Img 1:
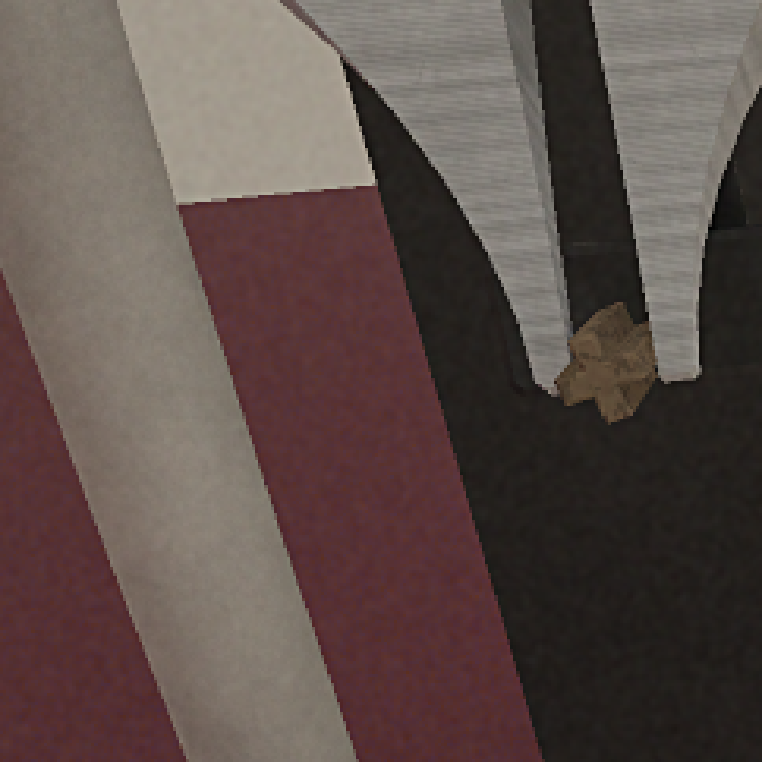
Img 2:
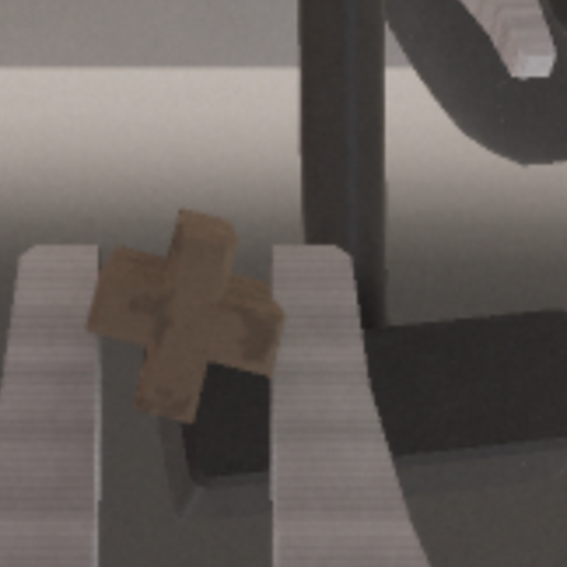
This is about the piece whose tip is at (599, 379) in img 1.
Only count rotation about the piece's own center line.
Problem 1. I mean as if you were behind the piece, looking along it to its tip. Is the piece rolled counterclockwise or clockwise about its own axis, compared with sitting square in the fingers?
clockwise
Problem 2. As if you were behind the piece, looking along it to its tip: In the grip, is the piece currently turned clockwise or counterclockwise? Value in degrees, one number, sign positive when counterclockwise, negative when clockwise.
-14
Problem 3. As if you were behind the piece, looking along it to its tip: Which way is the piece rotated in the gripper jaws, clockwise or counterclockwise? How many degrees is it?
clockwise, 14 degrees
